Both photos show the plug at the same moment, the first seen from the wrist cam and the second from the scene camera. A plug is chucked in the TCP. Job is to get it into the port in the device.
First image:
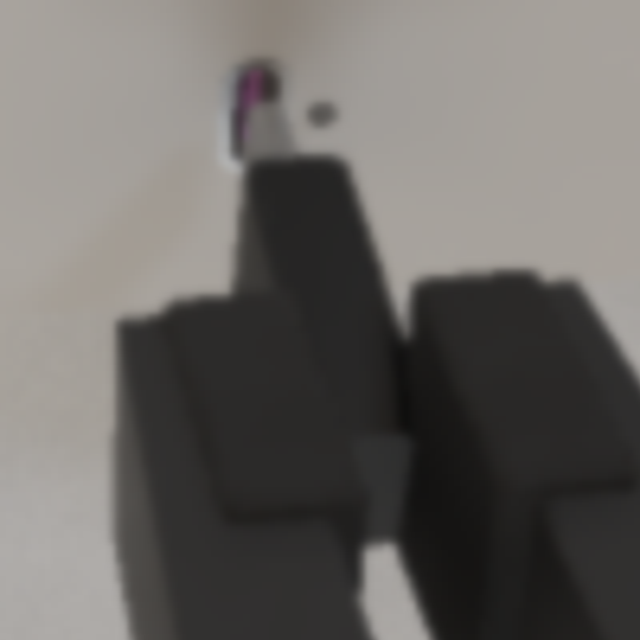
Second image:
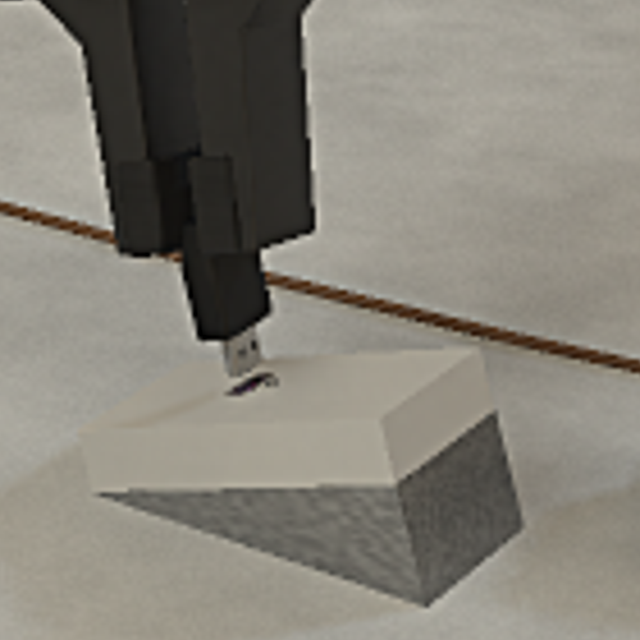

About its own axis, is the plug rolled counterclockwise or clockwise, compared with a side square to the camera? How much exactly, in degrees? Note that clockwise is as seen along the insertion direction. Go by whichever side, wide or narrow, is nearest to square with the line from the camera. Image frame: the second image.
Unclear from this view: somewhere between 56° clockwise and 16° clockwise. A closer look or another angle would help.
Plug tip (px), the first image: (262, 144)
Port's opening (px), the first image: (254, 116)
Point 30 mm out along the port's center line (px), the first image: (371, 525)
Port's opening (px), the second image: (249, 384)
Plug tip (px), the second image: (246, 369)
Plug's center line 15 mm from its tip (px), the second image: (224, 278)
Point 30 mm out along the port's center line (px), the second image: (206, 200)
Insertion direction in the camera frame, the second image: [0.24, 0.94, 0.25]
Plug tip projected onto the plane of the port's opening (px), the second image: (249, 384)
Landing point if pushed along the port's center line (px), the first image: (254, 116)
